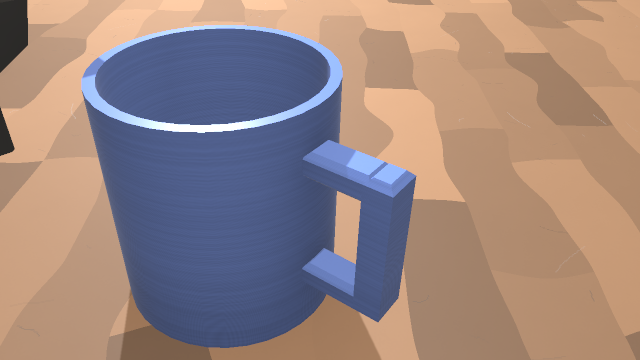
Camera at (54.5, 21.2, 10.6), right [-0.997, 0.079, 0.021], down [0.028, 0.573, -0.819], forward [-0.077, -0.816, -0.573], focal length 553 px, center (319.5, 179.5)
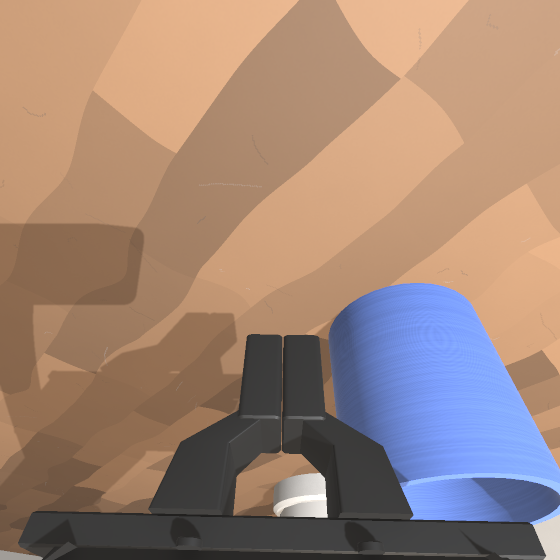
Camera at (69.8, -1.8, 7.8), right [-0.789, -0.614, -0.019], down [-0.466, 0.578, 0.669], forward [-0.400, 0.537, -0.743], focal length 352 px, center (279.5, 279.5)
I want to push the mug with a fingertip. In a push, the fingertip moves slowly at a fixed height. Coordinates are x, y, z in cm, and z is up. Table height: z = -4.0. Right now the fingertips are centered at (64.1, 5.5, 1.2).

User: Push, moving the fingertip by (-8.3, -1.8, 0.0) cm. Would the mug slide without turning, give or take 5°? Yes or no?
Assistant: No
